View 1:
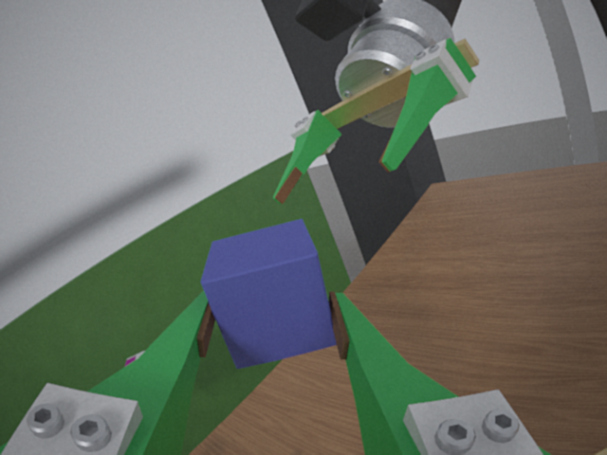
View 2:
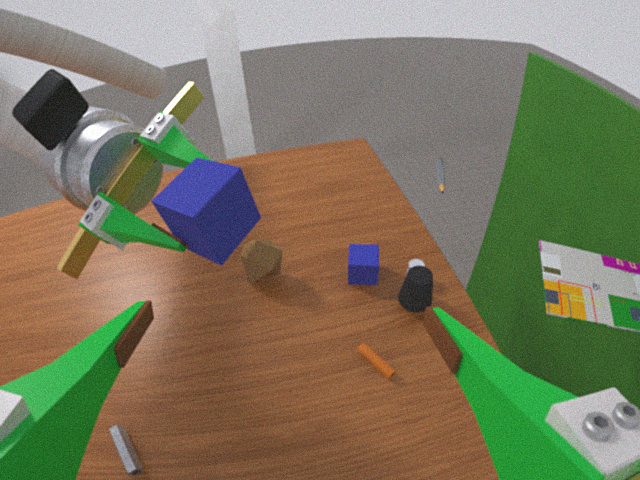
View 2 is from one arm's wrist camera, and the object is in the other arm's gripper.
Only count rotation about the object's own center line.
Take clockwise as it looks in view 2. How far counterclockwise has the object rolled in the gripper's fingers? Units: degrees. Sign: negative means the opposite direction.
-15

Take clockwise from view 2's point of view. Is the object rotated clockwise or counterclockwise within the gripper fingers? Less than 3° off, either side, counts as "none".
Clockwise

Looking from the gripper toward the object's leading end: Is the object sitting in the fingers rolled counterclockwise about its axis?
Yes
